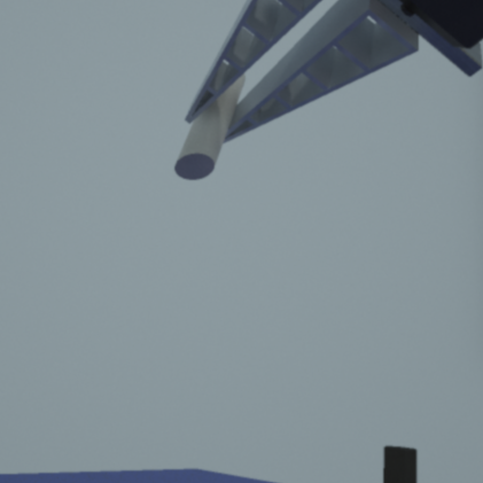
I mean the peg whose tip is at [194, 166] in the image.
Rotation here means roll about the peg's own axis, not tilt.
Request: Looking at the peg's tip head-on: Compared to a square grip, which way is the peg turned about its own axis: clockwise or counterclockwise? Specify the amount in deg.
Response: Clockwise, 18°
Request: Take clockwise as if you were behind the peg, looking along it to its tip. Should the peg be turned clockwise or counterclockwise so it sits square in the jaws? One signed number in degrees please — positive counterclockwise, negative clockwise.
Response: -18
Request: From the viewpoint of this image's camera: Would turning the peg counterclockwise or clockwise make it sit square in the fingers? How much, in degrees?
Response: Counterclockwise, 18°
